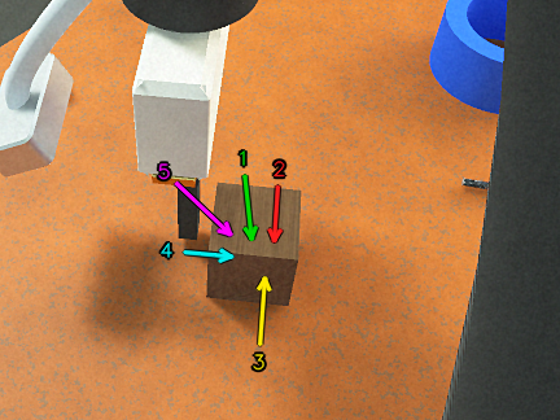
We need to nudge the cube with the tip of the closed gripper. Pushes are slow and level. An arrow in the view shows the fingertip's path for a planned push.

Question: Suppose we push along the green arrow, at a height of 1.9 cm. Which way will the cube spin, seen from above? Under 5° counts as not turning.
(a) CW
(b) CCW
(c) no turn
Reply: c
